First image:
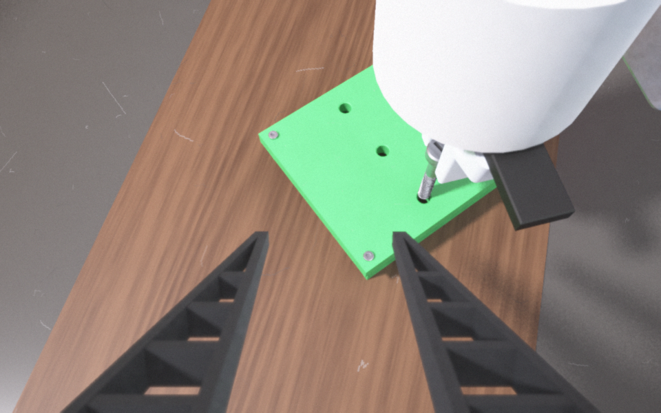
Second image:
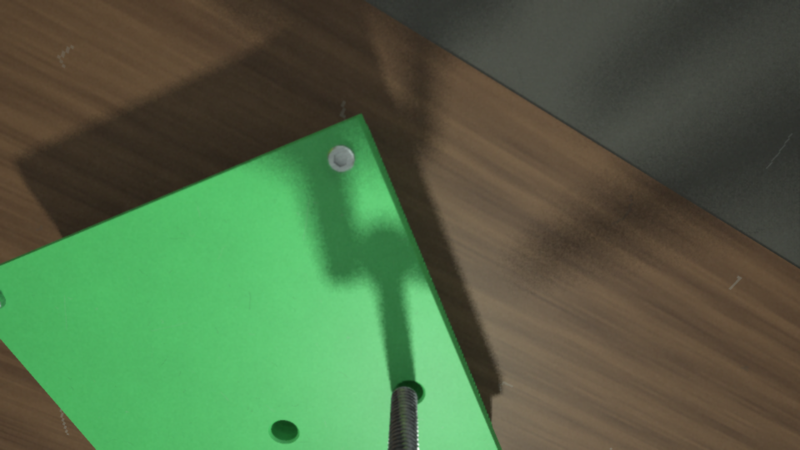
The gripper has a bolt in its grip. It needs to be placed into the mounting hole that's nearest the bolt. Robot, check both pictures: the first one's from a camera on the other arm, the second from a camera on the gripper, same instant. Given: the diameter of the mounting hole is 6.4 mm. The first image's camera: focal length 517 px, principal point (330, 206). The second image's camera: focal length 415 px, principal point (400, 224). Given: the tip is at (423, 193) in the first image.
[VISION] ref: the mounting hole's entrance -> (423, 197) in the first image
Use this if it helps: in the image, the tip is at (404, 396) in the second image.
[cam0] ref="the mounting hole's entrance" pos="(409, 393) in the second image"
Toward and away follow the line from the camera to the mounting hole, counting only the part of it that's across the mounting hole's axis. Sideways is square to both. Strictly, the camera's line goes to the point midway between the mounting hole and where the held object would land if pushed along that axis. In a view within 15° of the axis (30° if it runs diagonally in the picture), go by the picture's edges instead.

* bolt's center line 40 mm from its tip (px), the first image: (440, 150)
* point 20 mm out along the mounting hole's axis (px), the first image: (430, 178)
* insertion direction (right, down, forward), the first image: [0.02, 0.40, 0.91]
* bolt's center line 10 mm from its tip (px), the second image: (403, 432)
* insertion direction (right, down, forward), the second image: [0.01, -0.35, 0.94]
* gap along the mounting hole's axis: 1.2 mm
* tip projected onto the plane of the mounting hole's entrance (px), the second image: (404, 392)
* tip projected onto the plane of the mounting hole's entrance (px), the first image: (423, 195)
